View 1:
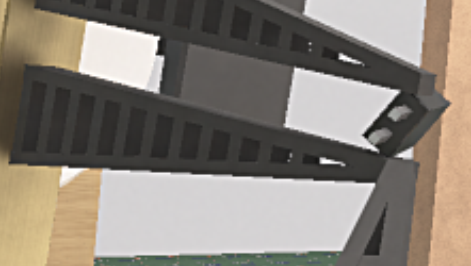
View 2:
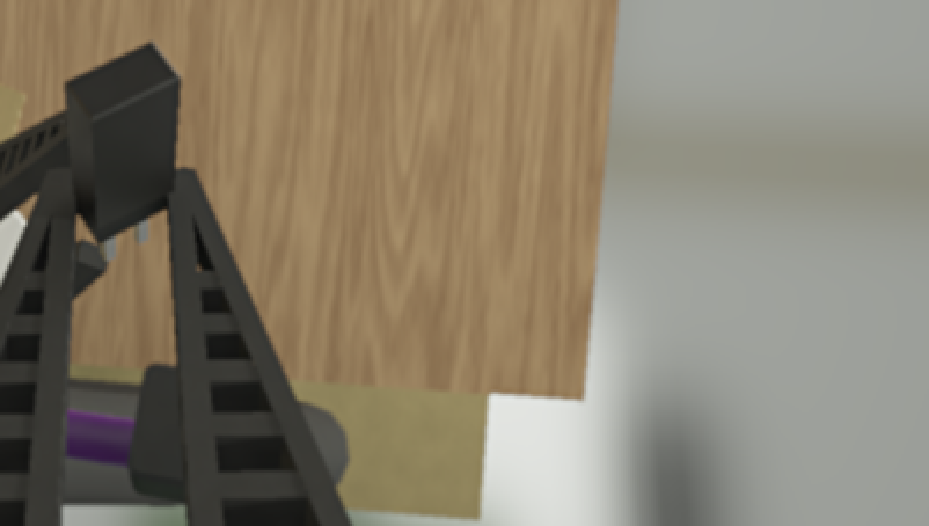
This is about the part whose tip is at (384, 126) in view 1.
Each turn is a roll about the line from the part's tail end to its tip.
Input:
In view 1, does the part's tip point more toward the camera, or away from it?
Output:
Toward

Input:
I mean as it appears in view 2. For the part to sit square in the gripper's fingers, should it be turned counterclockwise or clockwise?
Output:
Clockwise

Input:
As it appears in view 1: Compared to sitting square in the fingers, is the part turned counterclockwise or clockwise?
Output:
Clockwise
